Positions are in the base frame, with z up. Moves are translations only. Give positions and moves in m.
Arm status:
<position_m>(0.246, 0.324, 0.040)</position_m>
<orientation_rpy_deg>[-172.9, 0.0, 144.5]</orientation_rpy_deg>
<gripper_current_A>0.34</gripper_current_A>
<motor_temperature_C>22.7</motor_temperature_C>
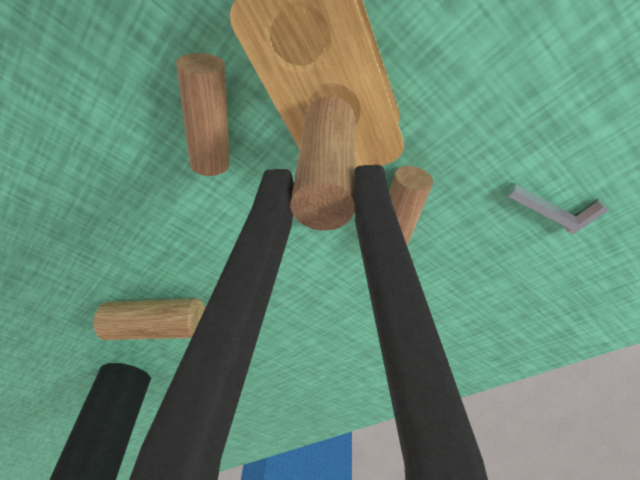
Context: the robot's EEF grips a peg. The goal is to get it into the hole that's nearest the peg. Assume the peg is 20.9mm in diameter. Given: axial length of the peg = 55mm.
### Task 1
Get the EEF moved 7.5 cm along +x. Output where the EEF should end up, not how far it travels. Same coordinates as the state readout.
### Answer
(0.321, 0.324, 0.040)
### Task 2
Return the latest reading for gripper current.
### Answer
0.34 A
